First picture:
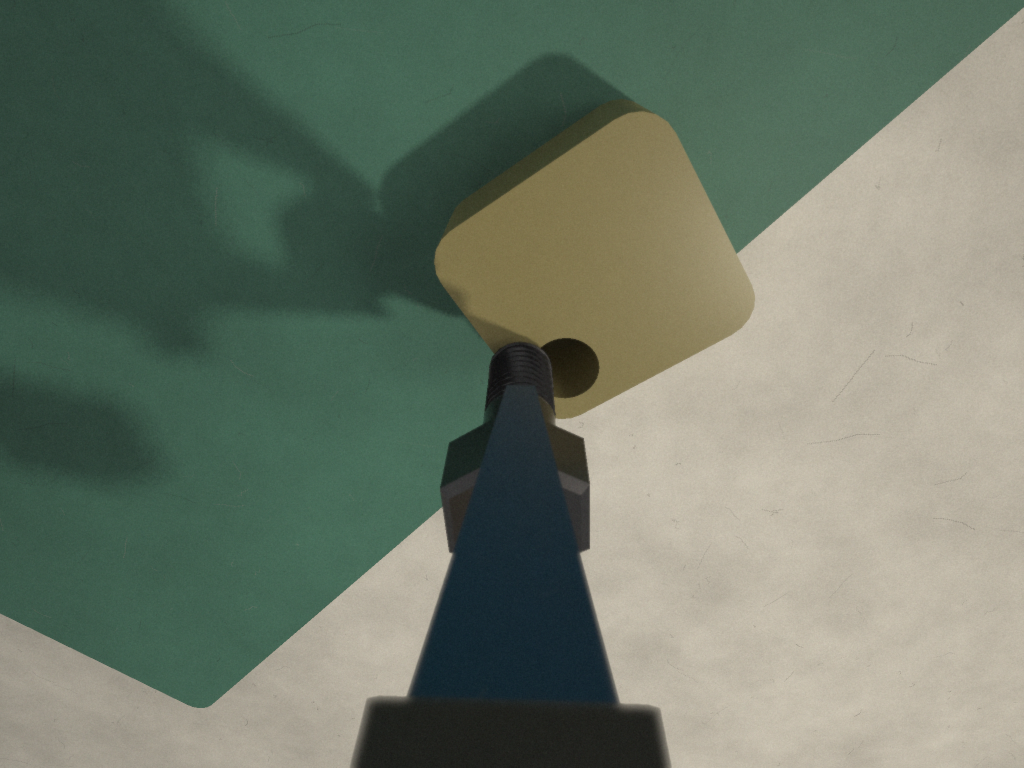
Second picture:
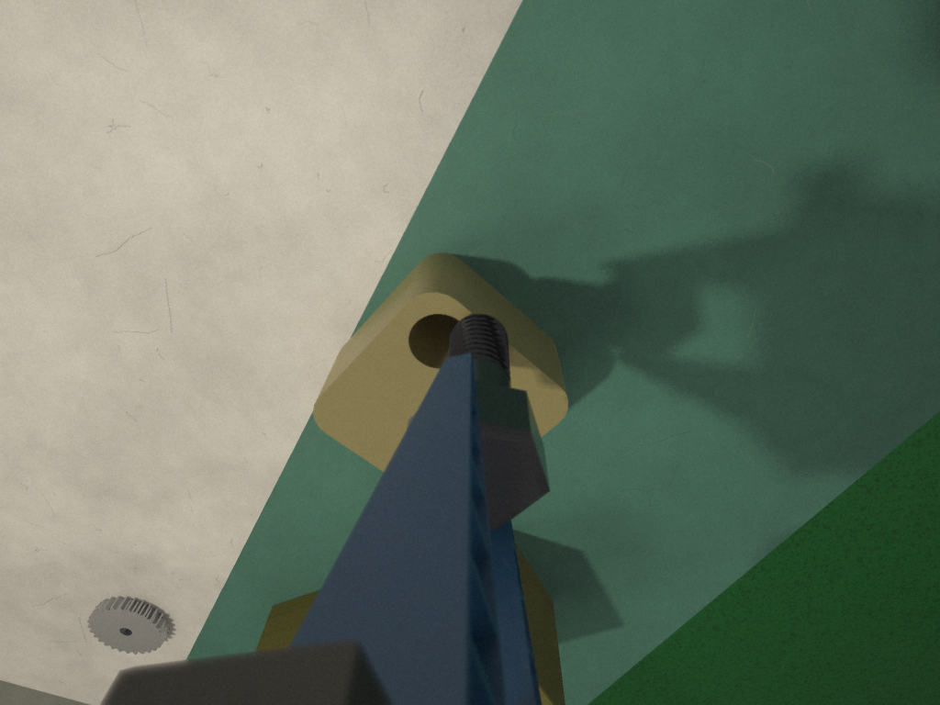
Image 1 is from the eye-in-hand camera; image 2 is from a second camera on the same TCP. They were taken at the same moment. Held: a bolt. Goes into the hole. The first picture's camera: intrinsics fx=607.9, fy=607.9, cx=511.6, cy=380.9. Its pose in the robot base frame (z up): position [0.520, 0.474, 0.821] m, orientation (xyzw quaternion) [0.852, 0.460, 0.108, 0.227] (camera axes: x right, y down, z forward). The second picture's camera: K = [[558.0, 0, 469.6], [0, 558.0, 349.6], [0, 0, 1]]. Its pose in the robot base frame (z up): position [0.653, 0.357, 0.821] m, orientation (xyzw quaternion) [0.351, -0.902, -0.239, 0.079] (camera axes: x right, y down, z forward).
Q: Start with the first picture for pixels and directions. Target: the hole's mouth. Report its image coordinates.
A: (565, 368)

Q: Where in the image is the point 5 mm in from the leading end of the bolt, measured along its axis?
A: (520, 376)

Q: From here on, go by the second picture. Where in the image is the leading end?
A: (479, 338)

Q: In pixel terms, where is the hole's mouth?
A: (439, 342)

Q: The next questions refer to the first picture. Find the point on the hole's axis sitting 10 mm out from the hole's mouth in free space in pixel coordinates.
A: (566, 384)

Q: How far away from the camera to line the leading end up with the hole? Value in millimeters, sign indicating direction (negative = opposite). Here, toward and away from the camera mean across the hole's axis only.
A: 2

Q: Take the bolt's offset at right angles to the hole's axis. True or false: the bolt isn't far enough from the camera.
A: True

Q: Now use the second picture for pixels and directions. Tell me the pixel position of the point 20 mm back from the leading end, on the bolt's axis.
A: (478, 368)

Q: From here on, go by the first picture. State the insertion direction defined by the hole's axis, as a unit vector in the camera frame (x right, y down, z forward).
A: [0.03, -0.49, 0.87]

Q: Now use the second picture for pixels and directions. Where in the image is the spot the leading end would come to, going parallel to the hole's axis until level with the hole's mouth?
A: (479, 335)

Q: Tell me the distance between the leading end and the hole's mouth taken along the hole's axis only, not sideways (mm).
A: 2

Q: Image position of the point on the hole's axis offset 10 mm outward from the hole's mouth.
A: (437, 356)

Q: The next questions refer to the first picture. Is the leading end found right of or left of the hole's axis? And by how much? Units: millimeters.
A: 14 mm left

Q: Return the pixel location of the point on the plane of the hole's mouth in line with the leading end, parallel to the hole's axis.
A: (520, 365)

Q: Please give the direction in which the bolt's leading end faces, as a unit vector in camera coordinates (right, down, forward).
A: [0.03, -0.49, 0.87]

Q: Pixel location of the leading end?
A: (520, 368)
